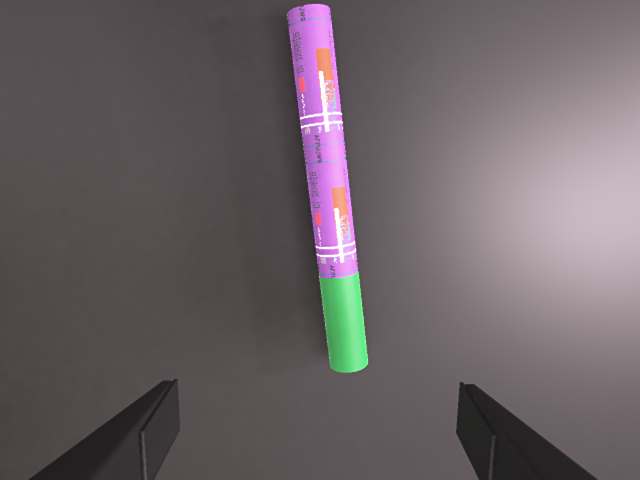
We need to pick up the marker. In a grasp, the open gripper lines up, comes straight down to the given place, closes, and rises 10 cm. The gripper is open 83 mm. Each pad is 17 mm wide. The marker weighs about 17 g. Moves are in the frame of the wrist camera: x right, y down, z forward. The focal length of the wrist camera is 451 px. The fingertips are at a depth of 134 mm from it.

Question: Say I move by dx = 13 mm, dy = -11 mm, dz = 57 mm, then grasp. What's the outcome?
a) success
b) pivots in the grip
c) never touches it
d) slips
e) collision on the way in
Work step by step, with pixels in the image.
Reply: Open fingertips: (252, 328) and (447, 330)
Their height above the table: 5 mm
Way in: clear.
The fingers overlap it by 11 mm from their tips.
Width at the pads: 18 mm
Once gripped, the pads press on it head-on.
Weight: about 17 g
Center of mass: (330, 200), 56 mm horizontally from the middle of where it's gripped
The pads can hold that.
Answer: a
